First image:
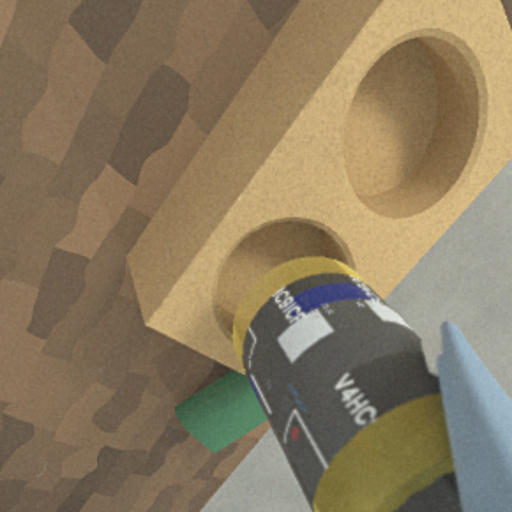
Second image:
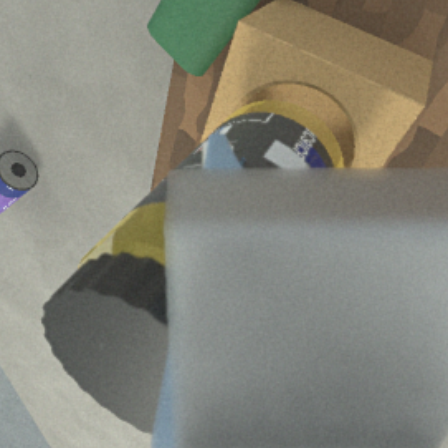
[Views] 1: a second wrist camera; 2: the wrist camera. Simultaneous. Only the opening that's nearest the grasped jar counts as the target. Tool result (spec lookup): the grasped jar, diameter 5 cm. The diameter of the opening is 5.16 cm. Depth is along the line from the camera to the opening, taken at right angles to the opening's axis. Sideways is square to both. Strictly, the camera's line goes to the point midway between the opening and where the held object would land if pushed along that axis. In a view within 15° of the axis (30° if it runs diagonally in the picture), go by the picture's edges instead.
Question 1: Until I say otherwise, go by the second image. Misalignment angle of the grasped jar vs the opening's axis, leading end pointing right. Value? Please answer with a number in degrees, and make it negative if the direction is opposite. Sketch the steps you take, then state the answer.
Leading end at [275, 164]
50 mm back along its center line: [223, 239]
If it were straight, that would be at [223, 239]
The difference has a component of 0.0 px right
At about 3.26 px/mm, that's 0.0 / 3.26 = 0.0 mm
Its back end leans asin(0.0 / 50) = 0° that way
Answer: 0

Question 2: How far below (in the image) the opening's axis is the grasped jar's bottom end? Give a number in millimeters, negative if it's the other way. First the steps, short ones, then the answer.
Leading end at [275, 164], opening at [287, 150]
Gap along the axis ≈ 18.0 mm
Pushed straight in, it lands at [288, 145]
Its miss has a component of 4.8 px toward the top of the picture
Scale that way ≈ 2.29 px/mm
Offset = 4.8 / 2.29 = 2.1 mm
Answer: -2.1
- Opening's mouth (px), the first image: [288, 295]
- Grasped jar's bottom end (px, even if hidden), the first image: [303, 325]
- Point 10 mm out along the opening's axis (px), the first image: [298, 308]
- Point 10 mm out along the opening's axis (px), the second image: [280, 160]
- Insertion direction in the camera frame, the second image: [0.45, -0.57, 0.69]
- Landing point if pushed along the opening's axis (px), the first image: [285, 300]
